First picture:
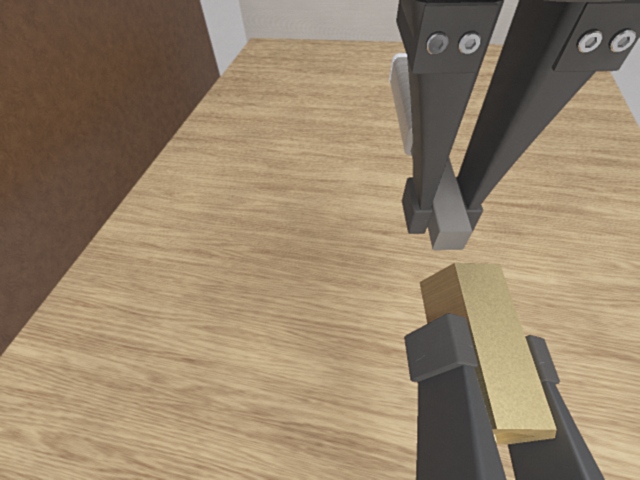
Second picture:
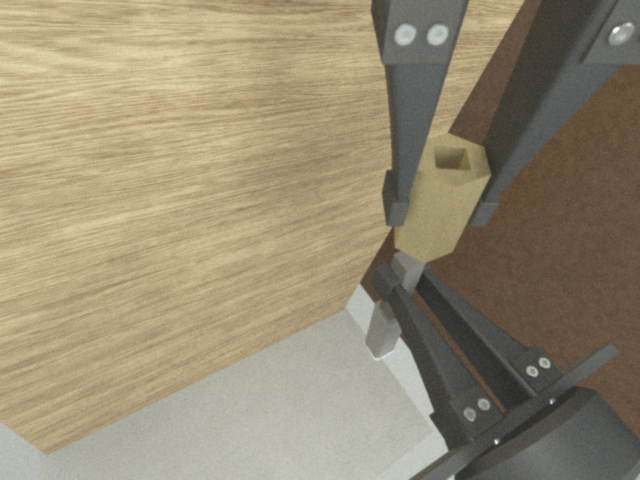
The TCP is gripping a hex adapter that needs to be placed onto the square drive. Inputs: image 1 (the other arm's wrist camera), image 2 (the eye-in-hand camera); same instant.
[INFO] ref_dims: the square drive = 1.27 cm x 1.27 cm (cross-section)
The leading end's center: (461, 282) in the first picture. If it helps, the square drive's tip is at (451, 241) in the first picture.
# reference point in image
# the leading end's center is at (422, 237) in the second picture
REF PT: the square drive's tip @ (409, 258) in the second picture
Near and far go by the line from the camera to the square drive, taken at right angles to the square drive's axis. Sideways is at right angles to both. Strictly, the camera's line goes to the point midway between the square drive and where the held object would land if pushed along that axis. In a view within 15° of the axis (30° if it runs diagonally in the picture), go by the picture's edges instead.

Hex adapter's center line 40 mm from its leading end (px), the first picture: (492, 400)
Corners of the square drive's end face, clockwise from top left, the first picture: (439, 231), (473, 231), (463, 250), (431, 250)
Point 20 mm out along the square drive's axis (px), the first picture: (463, 285)
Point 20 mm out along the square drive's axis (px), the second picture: (418, 235)
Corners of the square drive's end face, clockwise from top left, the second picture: (393, 254), (412, 245), (426, 262), (407, 271)
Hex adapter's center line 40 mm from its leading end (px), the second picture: (444, 177)
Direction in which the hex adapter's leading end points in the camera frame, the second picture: [0.00, 0.60, 0.80]
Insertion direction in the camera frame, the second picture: [0.00, 0.60, 0.80]
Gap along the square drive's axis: 19.7 mm
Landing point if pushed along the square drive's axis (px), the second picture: (413, 259)
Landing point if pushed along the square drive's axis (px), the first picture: (450, 238)
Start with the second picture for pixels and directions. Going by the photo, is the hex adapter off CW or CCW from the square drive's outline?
It's off 34.8° CW.
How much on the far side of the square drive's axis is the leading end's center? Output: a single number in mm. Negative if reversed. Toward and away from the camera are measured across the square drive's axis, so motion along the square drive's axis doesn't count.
-0.1
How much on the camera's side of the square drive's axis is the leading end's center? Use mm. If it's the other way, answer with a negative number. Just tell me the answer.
+0.1
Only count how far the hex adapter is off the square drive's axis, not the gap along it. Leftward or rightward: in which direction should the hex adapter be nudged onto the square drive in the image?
Leftward
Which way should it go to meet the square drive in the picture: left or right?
Left
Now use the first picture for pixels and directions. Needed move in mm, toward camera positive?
-2.1 mm
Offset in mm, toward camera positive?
2.1 mm
